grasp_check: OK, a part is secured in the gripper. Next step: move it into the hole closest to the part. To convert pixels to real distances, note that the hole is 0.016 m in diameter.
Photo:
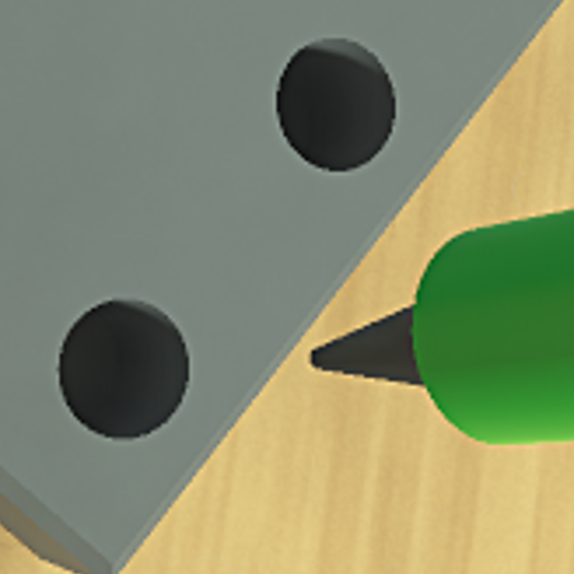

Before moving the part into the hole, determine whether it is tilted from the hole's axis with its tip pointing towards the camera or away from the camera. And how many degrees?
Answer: towards, 9°

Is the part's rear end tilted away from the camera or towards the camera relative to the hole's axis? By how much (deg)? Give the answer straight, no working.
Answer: away, 9°

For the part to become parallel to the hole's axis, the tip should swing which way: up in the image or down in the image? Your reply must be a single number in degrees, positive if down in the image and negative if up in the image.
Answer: -7

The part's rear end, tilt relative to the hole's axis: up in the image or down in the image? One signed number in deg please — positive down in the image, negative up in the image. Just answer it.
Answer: -7

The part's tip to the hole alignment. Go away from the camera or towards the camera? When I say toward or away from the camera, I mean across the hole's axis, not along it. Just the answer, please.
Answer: towards
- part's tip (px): [318, 358]
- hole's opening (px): [124, 369]
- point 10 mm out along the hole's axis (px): [158, 372]
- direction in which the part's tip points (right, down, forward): [-0.52, 0.11, 0.85]
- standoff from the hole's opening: 0.0439 m
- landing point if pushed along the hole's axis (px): [140, 347]
